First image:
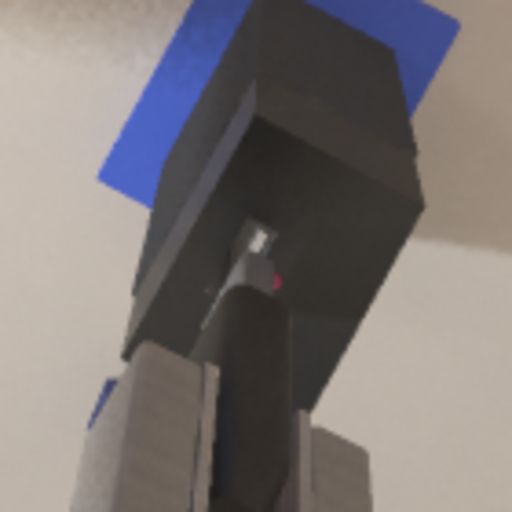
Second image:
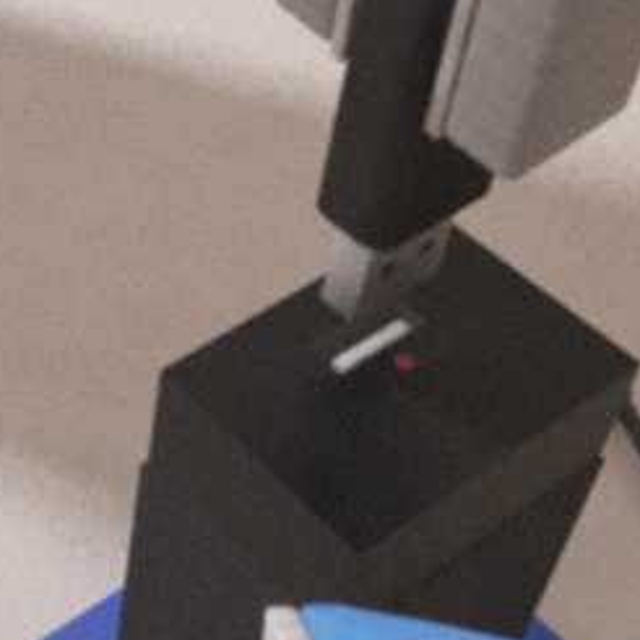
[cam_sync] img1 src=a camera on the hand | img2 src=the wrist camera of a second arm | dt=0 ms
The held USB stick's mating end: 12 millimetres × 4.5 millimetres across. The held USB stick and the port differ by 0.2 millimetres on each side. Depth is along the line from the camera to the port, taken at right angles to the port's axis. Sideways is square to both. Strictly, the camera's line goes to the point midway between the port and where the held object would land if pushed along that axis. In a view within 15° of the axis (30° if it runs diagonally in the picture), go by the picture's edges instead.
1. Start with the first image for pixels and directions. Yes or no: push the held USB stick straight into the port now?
Yes. It's lined up and straight, so push it straight in.
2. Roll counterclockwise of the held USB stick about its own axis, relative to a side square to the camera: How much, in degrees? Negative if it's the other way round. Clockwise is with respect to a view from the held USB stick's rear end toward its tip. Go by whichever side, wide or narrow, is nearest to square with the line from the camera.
-23.9
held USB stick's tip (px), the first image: (239, 292)
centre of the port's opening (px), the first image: (241, 262)
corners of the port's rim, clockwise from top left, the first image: (247, 216), (277, 232), (235, 308), (205, 292)
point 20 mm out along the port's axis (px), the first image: (234, 354)
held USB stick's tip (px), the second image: (379, 285)
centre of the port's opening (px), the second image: (366, 333)
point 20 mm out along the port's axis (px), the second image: (405, 190)
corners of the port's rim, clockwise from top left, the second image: (306, 345), (391, 293), (426, 321), (340, 374)
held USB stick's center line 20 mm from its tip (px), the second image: (420, 133)
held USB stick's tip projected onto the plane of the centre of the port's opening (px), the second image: (366, 333)
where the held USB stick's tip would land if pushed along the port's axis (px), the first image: (241, 262)
